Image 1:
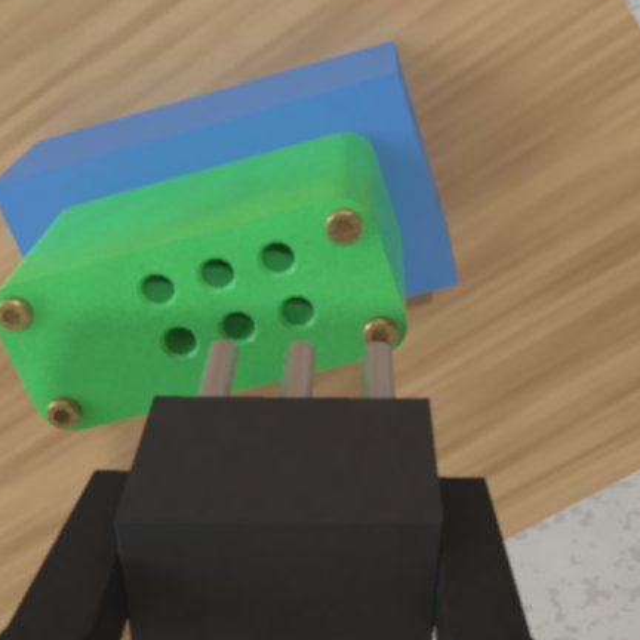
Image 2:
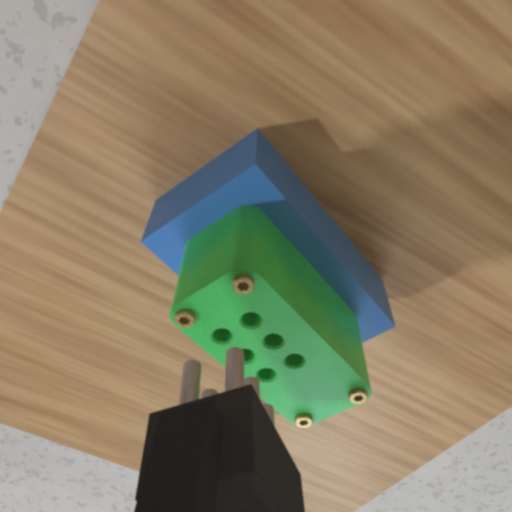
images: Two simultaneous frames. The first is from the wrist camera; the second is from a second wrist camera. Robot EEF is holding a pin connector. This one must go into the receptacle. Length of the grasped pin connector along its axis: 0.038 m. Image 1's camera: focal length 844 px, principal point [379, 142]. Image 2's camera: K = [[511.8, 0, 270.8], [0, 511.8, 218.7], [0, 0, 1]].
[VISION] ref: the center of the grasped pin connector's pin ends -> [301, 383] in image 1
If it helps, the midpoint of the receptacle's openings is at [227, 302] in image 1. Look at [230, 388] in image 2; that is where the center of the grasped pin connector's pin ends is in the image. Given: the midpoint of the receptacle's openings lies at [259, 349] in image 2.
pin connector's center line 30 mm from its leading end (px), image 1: [286, 541]
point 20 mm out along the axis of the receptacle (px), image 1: [208, 364]
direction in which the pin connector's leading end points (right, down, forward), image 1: [-0.02, -0.41, 0.91]
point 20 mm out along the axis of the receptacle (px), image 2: [257, 399]
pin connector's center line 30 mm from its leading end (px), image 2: [229, 495]
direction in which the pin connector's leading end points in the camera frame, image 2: [-0.06, -0.52, 0.85]
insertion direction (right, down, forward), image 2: [0.00, -0.55, 0.83]
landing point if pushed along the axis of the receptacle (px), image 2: [236, 317]
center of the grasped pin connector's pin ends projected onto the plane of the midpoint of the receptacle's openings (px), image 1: [312, 295]
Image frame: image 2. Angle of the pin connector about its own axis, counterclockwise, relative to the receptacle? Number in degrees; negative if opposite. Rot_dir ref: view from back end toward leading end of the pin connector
-17.9
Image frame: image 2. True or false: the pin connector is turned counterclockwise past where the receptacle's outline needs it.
False
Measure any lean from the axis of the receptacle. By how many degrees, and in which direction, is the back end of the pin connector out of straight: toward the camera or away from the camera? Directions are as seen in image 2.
2.6°, toward the camera
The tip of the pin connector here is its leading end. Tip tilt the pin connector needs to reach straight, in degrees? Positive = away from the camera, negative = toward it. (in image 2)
-2.6°
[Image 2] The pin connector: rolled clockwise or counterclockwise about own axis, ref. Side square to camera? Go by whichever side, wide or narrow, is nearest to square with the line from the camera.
counterclockwise
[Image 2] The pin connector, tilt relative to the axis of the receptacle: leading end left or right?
left
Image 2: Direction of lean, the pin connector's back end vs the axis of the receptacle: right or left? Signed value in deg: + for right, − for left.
3.3
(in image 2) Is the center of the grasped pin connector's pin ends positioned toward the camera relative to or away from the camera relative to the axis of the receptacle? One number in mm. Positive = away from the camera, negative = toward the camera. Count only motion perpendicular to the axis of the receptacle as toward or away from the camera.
-14.2
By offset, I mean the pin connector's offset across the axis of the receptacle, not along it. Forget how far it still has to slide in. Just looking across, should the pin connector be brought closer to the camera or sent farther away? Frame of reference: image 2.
farther away
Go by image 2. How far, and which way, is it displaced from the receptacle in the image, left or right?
8.1 mm left
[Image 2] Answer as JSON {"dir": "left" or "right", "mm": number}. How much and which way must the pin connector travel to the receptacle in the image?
{"dir": "right", "mm": 8.1}
